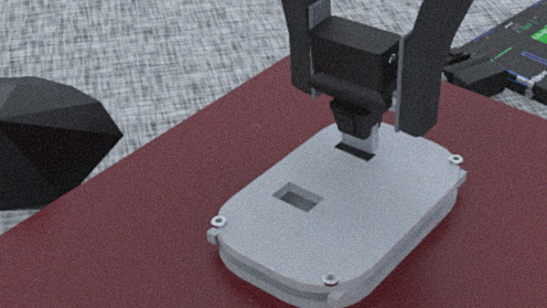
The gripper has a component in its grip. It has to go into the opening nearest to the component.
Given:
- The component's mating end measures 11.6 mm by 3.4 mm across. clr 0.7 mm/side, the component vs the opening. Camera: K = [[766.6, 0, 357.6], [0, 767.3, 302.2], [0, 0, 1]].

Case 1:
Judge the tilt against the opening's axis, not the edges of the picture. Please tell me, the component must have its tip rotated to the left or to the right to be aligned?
To the left.
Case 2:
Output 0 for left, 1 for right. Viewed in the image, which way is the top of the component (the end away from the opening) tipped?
0
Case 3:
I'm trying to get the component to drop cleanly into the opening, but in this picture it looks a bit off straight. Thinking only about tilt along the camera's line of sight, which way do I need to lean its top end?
Away from the camera
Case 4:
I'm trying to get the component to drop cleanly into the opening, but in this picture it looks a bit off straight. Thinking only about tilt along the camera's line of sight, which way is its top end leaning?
Toward the camera
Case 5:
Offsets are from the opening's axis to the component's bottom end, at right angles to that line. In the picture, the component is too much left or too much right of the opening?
Too much right
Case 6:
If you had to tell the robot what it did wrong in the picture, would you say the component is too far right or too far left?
I'd say it's too far right.
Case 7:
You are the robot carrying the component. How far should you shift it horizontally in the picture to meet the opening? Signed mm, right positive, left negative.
-1.7 mm
